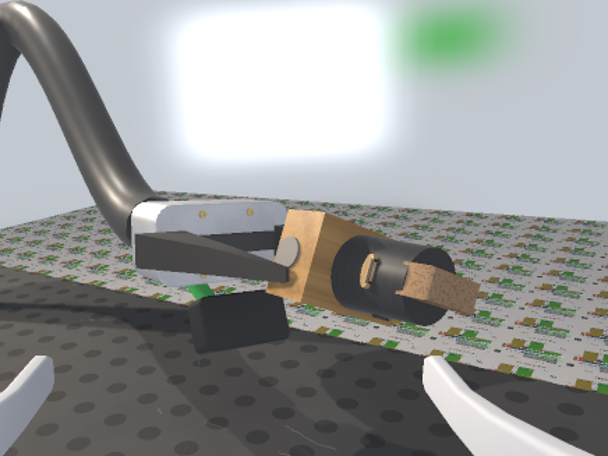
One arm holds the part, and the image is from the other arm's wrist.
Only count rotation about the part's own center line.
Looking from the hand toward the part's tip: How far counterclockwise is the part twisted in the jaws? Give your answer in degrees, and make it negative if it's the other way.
19
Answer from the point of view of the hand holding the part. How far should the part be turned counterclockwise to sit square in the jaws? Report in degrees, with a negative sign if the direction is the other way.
-19
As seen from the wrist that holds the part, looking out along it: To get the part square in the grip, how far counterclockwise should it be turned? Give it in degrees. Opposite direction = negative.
-19
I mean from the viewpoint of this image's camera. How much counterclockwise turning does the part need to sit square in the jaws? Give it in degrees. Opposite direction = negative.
19
